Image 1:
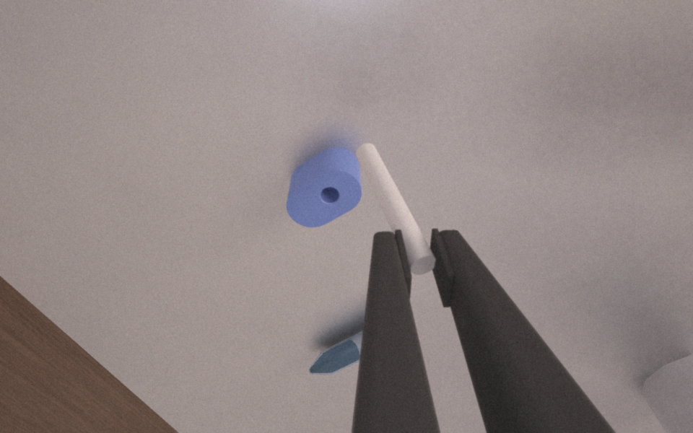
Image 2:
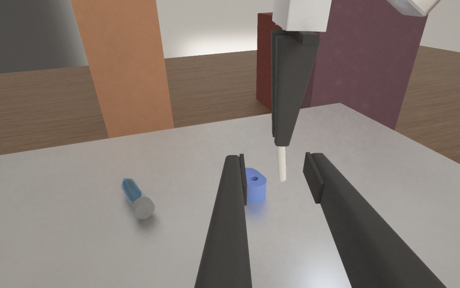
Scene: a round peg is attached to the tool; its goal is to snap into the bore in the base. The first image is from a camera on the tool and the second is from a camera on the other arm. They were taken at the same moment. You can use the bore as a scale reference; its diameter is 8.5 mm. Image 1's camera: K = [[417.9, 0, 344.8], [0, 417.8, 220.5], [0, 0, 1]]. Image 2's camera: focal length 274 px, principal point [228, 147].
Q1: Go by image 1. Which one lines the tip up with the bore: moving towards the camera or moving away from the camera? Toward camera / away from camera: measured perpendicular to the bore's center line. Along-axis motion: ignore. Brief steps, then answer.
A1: Image 1: tip at [365, 151], bore at [329, 195]
Image 2: tip at [282, 178], bore at [254, 178]
Let g be the gap along the axis, d the offset away from image 1's camera, and s the offset to the right in image 1
s ≈ 16.2 mm
In image 1 it looks -18.1 mm out along the axis: 0.53 g + 0.84 d - 0.07 s = -18.1
In image 2 it looks 0.5 mm out along the axis: 0.81 g - 0.05 d - 0.58 s = 0.5
Solving: g = 10.6 mm, d = -26.9 mm
=> away
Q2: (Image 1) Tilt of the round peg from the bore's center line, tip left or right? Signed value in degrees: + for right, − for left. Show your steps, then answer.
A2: Tip at [365, 151]
50 mm back along its center line: [409, 237]
If it were straight, that would be at [374, 225]
The difference has a component of 35.8 px right
At about 3.21 px/mm, that's 35.8 / 3.21 = 11.2 mm
Its back end leans asin(11.2 / 50) = 13° that way, so its tip points left
=> -13
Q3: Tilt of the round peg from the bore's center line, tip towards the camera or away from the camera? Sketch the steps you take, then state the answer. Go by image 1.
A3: Tip at [365, 151]
50 mm back along its center line: [409, 237]
If it were straight, that would be at [374, 225]
The difference has a component of 16.5 px away from the camera
At about 2.56 px/mm, that's 16.5 / 2.56 = 6.4 mm
Its back end leans asin(6.4 / 50) = 7° that way, so its tip points towards the camera
=> towards
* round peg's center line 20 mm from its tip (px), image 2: [281, 164]
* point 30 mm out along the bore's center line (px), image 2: [254, 154]
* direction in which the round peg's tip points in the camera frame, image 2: [0.16, 0.73, 0.67]
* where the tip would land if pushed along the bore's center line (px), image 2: [281, 186]
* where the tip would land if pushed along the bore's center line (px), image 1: [364, 140]
